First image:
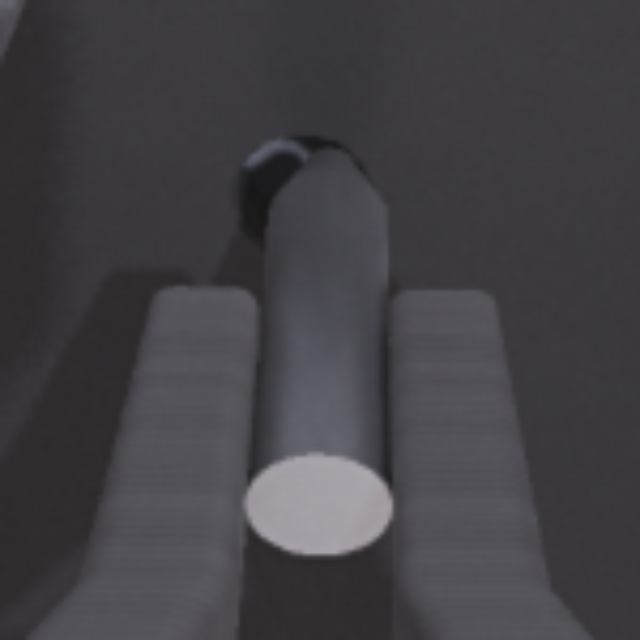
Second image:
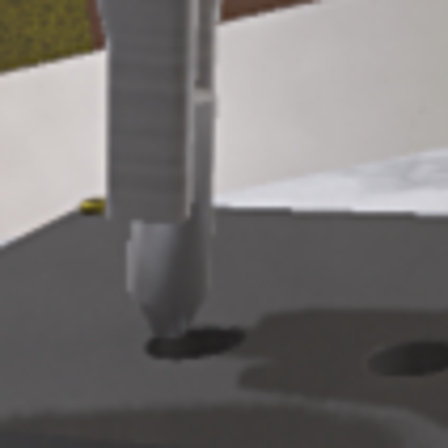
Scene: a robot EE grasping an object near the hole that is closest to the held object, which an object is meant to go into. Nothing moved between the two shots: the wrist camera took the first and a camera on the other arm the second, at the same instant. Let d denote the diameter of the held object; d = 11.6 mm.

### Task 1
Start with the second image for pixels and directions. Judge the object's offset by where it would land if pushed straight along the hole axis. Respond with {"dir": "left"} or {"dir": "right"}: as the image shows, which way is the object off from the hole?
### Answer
{"dir": "left"}
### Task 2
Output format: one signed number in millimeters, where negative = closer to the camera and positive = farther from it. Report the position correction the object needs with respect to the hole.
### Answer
-3.6
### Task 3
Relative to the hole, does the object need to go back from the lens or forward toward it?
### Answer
Forward toward the lens, 3.6 mm.
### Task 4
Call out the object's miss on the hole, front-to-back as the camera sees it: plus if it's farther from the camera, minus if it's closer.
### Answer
+3.6 mm
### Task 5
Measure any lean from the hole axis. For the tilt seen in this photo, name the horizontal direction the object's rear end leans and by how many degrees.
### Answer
Right, 9°
